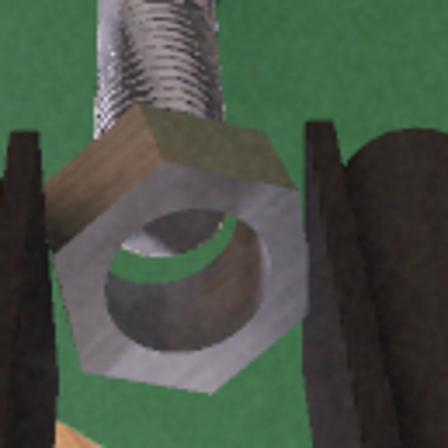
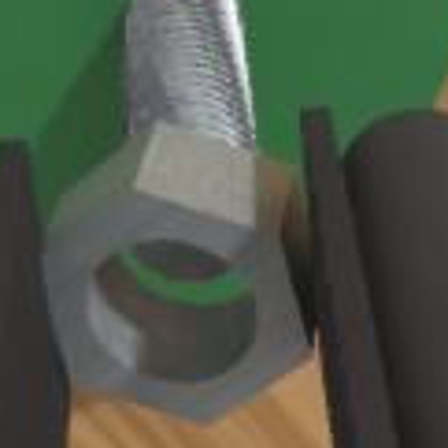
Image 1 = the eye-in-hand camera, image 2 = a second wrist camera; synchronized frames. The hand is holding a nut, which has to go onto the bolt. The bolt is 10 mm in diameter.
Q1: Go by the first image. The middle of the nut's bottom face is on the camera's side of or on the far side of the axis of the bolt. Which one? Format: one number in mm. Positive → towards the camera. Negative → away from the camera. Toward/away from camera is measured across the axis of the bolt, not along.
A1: 0
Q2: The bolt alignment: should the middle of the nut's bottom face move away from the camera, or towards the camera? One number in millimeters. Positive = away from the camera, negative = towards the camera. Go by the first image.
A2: 0
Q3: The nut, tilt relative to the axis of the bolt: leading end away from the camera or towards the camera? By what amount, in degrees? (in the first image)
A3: away, 2°
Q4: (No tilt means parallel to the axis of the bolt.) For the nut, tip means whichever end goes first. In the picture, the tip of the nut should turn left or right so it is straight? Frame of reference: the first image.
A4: right
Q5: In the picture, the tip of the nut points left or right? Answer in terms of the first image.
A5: left
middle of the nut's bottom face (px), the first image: [161, 216]
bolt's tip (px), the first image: [161, 201]
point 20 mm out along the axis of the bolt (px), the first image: [165, 383]
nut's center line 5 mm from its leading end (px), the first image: [177, 254]
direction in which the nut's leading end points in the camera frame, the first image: [-0.22, -0.46, 0.86]
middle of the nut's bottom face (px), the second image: [193, 236]
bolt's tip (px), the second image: [193, 225]
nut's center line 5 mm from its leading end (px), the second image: [181, 280]
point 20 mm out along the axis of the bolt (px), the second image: [201, 406]
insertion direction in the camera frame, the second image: [-0.03, -0.47, 0.88]
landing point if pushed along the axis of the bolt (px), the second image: [193, 224]
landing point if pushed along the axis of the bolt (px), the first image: [161, 203]
